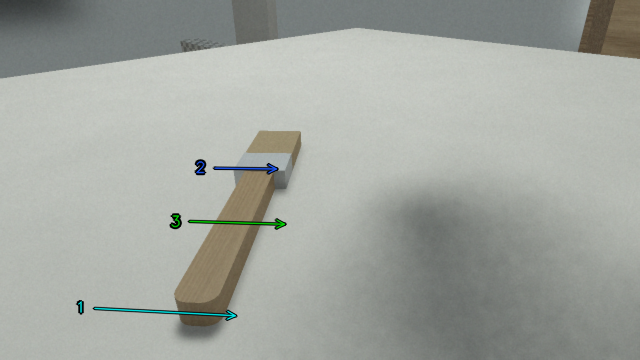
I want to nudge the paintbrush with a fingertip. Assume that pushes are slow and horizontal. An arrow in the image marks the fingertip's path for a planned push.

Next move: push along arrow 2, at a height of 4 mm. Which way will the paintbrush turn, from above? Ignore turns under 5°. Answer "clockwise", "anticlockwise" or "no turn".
clockwise
